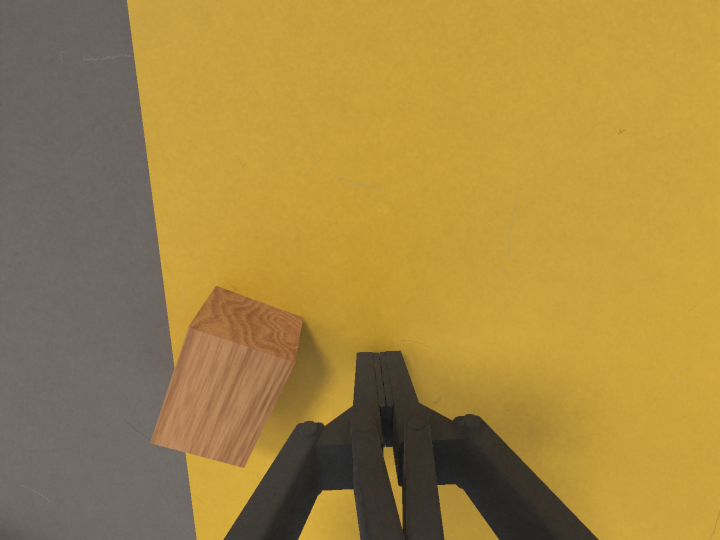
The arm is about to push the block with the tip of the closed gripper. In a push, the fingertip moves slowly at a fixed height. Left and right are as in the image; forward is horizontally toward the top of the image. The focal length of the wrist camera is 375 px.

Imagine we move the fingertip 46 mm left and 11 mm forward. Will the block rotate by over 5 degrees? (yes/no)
yes

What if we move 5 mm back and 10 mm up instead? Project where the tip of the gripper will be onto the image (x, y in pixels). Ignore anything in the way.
(380, 401)

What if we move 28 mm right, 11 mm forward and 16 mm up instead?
(468, 373)

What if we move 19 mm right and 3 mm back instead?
(429, 377)

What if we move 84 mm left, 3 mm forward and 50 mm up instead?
(50, 506)
